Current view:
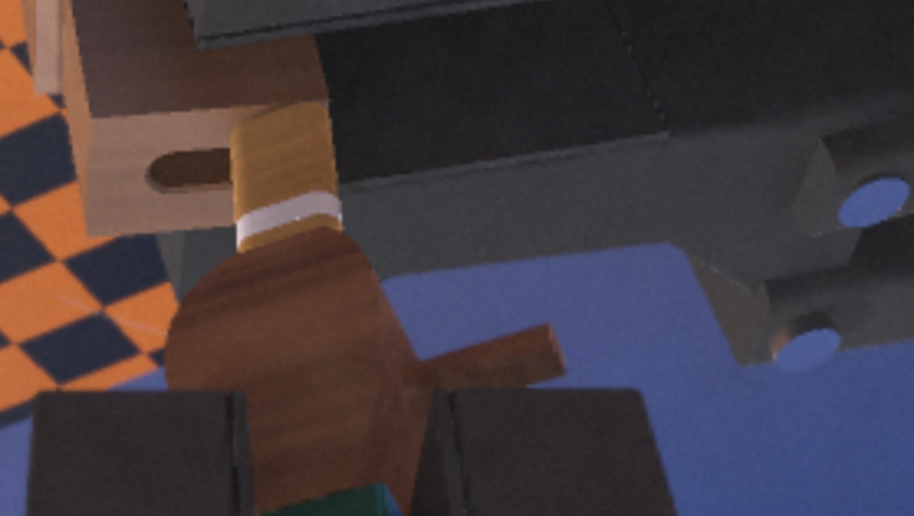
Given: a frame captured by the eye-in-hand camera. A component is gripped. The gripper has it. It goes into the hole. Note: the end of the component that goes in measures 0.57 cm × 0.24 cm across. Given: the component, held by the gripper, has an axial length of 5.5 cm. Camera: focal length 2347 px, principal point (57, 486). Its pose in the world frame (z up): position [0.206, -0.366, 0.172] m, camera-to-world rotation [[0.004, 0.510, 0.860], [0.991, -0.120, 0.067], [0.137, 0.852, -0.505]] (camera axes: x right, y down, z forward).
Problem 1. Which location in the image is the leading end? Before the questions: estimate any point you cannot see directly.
(279, 126)
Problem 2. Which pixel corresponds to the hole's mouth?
(205, 170)
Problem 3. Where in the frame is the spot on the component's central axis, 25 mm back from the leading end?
(313, 481)
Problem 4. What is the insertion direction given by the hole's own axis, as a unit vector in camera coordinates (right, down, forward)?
[-0.12, -0.82, 0.56]
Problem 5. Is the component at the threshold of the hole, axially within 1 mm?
Yes
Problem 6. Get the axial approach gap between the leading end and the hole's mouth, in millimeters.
0.4 mm
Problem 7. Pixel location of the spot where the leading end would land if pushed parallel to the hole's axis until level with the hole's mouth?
(277, 120)
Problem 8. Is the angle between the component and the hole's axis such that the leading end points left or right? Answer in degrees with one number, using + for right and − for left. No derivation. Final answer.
5
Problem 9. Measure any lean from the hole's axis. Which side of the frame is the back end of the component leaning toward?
Left
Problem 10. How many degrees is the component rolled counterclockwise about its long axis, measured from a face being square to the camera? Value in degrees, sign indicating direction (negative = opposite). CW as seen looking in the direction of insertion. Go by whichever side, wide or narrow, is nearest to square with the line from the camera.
17
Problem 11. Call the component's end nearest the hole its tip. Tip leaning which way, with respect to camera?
Away from the camera.
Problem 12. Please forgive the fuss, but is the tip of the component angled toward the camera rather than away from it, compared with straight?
No
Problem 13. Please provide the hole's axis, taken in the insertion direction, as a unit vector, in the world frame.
[0.07, 0.02, -1.00]
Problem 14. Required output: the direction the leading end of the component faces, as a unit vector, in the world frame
[0.14, 0.13, -0.98]
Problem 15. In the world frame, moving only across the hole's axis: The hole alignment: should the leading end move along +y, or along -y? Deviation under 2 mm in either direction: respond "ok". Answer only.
-y
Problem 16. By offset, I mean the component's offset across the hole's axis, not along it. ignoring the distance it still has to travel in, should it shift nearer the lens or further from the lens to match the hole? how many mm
further from the lens, 2.7 mm
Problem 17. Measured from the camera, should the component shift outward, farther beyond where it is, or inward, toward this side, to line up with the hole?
Outward
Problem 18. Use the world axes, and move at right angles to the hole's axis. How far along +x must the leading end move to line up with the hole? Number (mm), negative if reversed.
3.5
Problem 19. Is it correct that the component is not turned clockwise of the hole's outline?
Yes
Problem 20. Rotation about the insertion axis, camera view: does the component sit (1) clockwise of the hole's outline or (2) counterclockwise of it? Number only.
2
